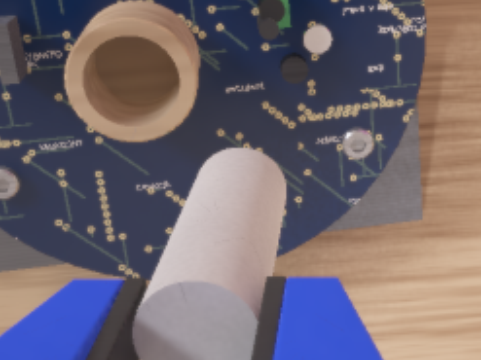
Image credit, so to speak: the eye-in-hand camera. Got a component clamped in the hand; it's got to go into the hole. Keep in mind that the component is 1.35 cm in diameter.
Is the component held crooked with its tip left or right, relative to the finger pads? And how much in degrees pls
0°

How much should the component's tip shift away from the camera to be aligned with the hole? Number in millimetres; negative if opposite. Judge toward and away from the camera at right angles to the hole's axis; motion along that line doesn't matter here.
-9

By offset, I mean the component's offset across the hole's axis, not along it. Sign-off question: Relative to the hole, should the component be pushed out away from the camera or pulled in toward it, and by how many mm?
In toward the camera, 9 mm
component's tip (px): [241, 189]
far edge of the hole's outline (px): [127, 126]
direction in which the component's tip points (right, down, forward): [-0.02, -0.35, 0.94]
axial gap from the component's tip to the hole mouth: 17 mm
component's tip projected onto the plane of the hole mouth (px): [239, 150]
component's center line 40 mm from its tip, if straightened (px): [250, 333]
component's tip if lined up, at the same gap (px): [120, 115]
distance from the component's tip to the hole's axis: 21 mm
